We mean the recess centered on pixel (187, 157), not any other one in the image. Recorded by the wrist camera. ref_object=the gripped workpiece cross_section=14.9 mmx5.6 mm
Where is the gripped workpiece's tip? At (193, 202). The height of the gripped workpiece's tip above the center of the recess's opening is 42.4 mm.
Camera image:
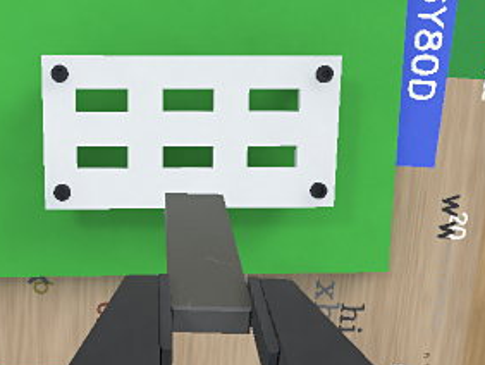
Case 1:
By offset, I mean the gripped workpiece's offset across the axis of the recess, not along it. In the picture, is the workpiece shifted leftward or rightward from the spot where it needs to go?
It's shifted leftward.
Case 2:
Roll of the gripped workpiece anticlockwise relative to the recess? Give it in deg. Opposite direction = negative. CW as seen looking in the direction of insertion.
-1
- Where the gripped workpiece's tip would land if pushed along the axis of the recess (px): (177, 180)
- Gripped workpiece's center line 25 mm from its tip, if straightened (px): (207, 221)
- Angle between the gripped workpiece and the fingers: 0°
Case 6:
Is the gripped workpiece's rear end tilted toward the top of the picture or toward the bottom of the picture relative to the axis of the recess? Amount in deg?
11° down
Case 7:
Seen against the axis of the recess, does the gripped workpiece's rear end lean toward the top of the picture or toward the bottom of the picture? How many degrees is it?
11° down
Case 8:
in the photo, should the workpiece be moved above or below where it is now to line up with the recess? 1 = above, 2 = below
1
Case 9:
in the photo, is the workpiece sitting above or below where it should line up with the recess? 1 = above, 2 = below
2
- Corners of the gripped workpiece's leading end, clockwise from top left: (167, 193), (220, 195), (219, 211), (166, 209)
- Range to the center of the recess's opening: 22.6 cm
